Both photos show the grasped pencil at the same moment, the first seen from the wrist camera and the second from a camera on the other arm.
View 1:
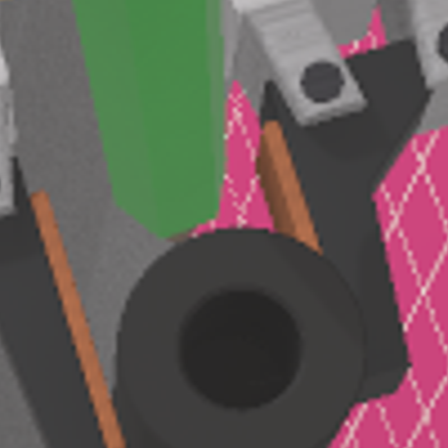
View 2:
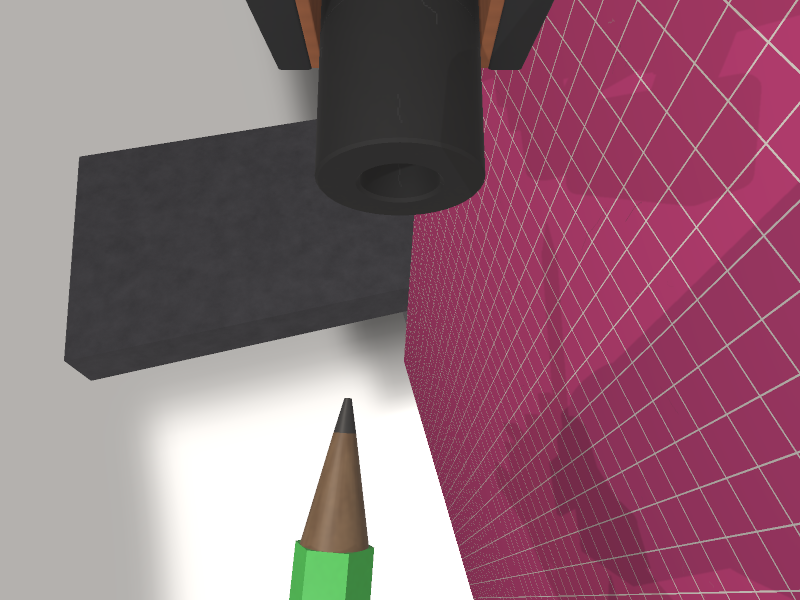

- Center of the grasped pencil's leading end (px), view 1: (178, 239)
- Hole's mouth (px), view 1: (242, 348)
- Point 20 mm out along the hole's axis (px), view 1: (258, 298)
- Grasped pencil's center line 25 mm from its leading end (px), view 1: (166, 146)
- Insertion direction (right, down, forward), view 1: [0.04, 0.11, 0.99]
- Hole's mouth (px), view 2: (400, 184)
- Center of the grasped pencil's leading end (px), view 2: (348, 398)
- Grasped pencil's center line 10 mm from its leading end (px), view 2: (340, 485)
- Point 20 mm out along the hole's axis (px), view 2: (400, 323)
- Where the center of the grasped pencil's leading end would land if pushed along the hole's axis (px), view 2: (353, 169)
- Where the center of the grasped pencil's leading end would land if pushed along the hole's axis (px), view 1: (165, 322)
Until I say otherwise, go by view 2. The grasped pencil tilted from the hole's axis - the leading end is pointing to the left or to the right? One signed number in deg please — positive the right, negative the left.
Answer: 4
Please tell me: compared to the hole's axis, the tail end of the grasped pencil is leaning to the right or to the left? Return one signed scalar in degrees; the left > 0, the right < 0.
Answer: 4
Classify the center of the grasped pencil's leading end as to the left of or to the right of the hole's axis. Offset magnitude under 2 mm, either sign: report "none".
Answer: Left
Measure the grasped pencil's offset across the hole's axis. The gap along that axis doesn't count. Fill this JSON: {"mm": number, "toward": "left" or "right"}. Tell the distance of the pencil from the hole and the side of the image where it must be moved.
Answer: {"mm": 6.5, "toward": "right"}
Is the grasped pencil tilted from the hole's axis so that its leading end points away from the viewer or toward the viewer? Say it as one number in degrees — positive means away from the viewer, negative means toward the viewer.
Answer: 1
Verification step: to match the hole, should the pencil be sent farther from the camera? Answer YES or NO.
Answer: YES
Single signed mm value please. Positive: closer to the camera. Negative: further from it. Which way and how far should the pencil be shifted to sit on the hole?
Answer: -4.3
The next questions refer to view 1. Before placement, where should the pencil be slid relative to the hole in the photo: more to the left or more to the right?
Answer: It should be slid more to the right.
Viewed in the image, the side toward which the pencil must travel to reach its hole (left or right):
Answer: Right
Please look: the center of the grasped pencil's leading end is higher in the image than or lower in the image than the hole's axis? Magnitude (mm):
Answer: 2.6 mm higher
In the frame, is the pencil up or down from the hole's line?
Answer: It's up from the line in the frame.
